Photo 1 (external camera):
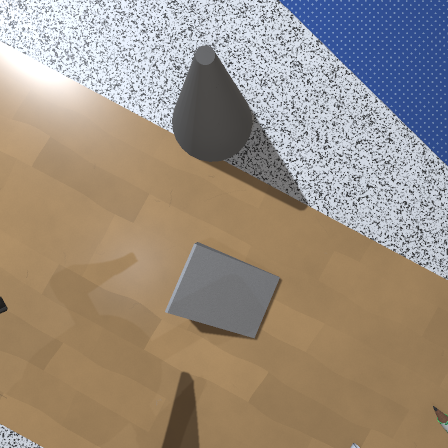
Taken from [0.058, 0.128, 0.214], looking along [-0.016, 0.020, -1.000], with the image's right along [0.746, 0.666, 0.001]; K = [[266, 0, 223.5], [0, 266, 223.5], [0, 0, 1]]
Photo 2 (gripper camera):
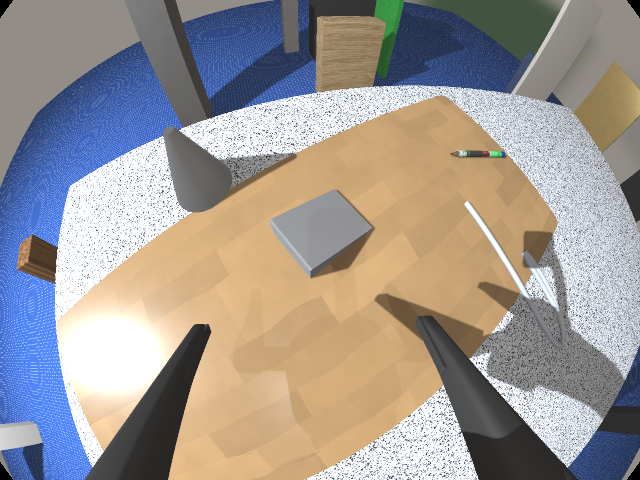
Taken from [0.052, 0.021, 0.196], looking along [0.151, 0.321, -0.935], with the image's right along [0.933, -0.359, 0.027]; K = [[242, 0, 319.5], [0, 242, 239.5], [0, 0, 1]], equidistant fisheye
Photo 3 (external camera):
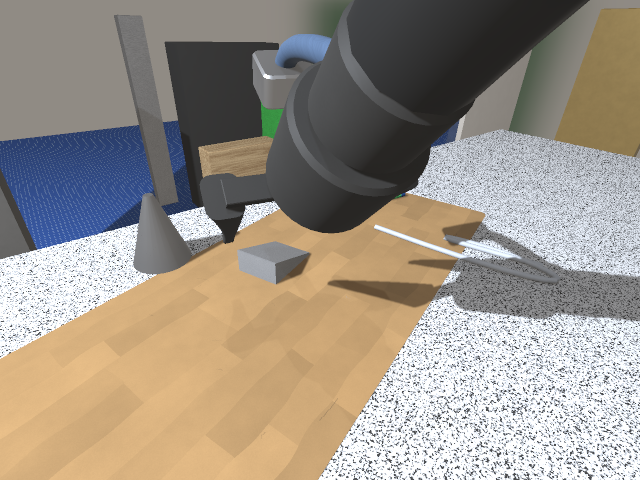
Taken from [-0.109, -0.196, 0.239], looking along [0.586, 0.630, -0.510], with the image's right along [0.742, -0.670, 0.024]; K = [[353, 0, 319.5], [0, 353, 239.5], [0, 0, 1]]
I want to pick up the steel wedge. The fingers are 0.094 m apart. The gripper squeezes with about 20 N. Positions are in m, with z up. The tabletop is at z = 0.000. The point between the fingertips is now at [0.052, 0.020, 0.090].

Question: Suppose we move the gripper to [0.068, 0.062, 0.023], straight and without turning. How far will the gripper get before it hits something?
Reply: All the way

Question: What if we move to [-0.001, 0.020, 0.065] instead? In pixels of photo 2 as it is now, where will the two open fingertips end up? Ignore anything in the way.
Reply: [154, 348] and [308, 359]

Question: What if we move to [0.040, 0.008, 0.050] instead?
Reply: [224, 352] and [380, 349]
